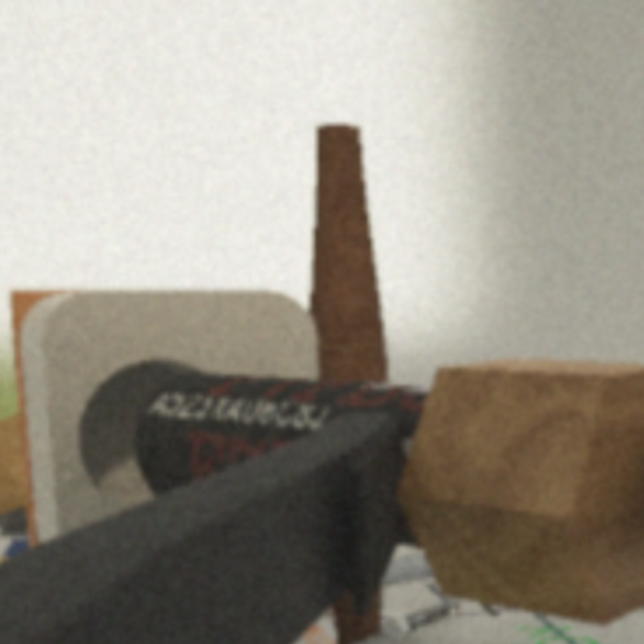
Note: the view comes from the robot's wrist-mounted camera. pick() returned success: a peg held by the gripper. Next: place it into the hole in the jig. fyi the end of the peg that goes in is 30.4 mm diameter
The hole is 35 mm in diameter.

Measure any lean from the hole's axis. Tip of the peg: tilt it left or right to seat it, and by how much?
Right by 26°
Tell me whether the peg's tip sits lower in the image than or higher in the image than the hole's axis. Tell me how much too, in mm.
Lower, 0.3 mm
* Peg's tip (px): (194, 441)
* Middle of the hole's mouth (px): (162, 438)
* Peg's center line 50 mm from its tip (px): (367, 461)
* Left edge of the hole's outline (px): (78, 442)
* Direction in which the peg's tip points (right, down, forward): [-0.84, -0.09, 0.54]
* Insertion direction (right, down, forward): [-0.51, -0.12, 0.85]
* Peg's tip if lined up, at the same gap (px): (171, 441)
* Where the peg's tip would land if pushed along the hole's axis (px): (184, 438)
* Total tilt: 26°
